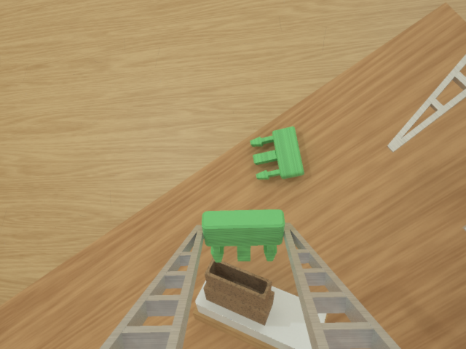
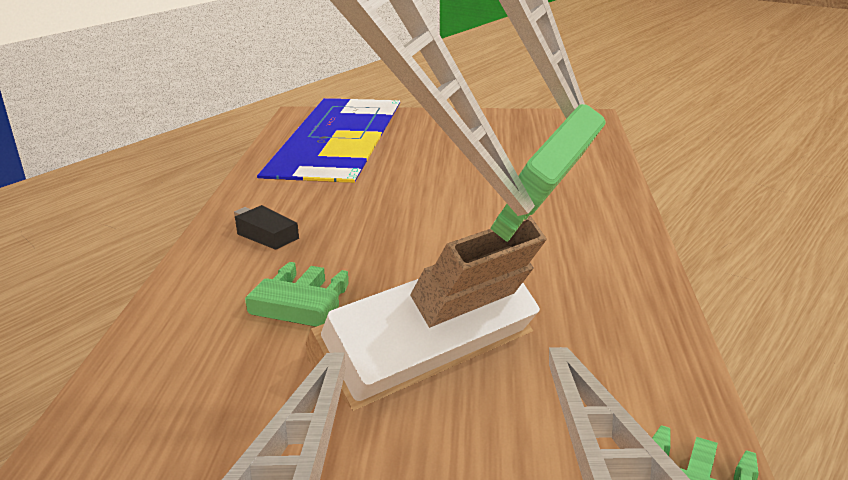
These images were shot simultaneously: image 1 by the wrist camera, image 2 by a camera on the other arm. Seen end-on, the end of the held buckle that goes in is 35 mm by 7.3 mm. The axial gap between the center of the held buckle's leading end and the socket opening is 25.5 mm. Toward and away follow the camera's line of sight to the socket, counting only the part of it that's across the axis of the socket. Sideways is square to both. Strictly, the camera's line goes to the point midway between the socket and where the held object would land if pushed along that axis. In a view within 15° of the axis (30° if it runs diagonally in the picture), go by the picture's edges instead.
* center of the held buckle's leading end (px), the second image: (521, 208)

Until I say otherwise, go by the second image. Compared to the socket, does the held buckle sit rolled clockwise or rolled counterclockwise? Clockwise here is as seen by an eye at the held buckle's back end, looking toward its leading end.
counterclockwise
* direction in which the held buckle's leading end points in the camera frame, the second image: [-0.30, 0.53, 0.79]
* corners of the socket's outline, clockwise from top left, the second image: (453, 245), (529, 219), (541, 236), (465, 264)
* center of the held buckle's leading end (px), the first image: (244, 255)

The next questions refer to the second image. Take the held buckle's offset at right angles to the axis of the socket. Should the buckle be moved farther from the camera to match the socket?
Yes

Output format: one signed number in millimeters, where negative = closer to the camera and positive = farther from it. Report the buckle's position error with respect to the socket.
-4.1
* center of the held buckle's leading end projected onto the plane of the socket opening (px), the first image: (244, 275)
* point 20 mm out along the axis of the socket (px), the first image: (236, 262)
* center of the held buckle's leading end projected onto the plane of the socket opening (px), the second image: (494, 248)
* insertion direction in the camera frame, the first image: [0.04, 0.65, 0.76]
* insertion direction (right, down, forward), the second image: [-0.28, 0.55, 0.79]
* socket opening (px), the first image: (237, 277)
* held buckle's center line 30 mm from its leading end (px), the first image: (243, 225)
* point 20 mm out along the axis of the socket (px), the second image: (518, 209)
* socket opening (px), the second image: (498, 240)

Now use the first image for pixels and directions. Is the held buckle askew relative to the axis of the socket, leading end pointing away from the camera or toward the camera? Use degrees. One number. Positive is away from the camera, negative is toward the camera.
-1

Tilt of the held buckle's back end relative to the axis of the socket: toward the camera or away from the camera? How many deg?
away, 1°
